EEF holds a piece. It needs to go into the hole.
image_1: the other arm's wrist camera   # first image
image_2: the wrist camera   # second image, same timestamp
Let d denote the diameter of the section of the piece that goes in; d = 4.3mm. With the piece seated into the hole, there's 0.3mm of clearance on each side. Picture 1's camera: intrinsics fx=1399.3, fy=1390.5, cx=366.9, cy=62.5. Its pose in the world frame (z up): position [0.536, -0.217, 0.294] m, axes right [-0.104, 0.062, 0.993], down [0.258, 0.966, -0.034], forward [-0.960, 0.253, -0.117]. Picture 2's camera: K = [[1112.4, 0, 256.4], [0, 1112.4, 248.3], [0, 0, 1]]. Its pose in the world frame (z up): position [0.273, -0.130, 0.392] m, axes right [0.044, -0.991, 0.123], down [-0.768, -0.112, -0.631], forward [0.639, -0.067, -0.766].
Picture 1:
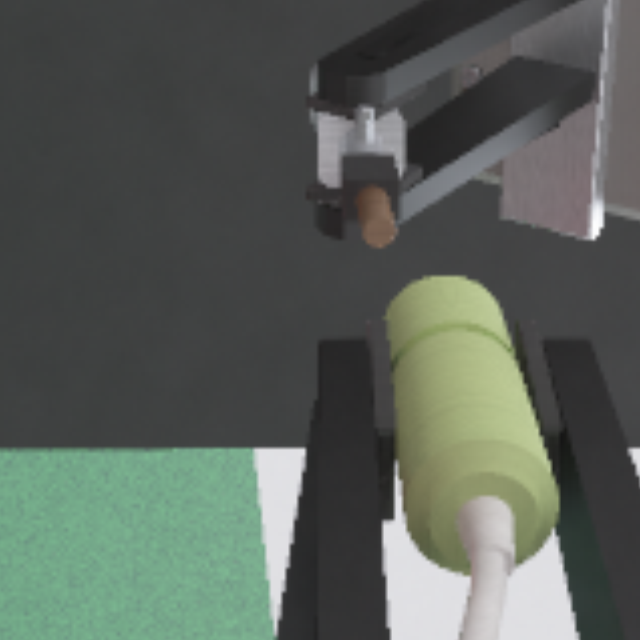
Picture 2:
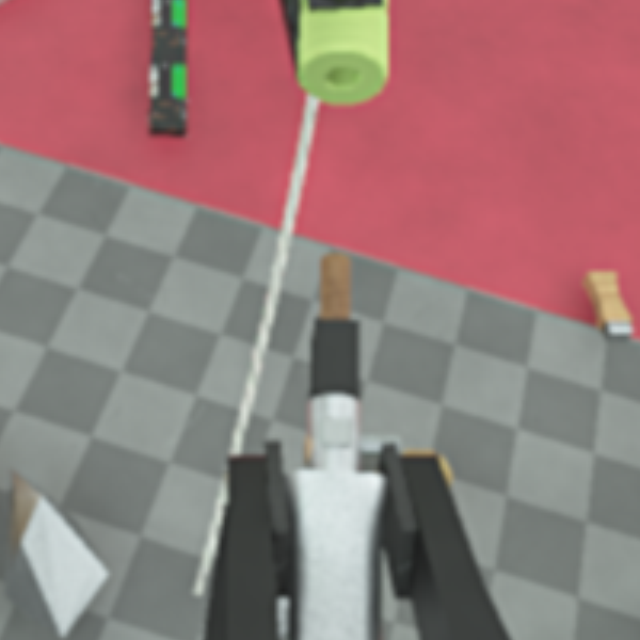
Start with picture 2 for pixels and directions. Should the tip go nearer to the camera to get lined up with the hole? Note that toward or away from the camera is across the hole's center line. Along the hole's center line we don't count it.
Yes

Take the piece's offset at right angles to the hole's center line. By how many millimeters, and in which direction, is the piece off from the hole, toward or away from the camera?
5.5 mm away from the camera
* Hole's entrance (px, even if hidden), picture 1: [442, 329]
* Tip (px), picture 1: [379, 232]
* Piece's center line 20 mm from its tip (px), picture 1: [367, 177]
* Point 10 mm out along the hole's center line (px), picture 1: [434, 291]
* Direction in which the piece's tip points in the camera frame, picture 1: [0.08, 0.27, -0.96]
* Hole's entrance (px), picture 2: [342, 78]
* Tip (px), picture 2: [335, 259]
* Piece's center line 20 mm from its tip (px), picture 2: [334, 393]
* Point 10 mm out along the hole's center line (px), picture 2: [340, 132]
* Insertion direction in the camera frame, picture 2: [0.06, -0.85, 0.52]
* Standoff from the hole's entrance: 28.0 mm
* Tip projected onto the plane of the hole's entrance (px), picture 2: [339, 101]
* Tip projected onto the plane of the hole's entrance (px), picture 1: [392, 328]

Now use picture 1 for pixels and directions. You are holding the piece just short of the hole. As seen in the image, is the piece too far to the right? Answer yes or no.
No
